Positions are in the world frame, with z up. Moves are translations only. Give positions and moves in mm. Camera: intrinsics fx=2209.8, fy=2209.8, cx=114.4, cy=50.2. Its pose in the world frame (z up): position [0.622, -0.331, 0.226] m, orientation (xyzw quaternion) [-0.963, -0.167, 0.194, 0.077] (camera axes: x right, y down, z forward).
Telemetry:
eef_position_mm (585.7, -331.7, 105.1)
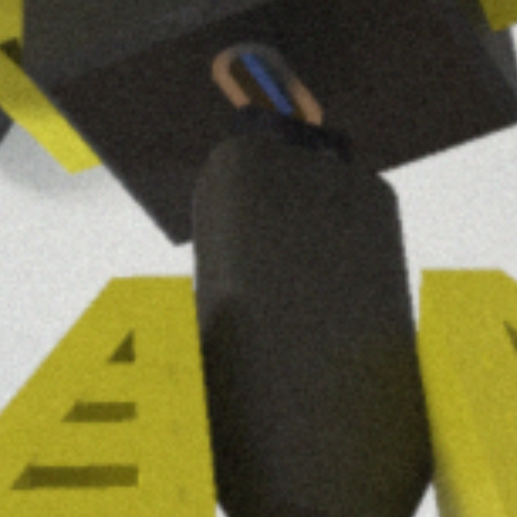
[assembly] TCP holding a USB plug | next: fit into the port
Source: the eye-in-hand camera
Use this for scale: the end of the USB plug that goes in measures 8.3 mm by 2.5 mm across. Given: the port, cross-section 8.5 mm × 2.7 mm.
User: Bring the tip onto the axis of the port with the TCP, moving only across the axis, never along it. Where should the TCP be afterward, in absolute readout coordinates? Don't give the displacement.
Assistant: (584.6, -331.6, 106.5)
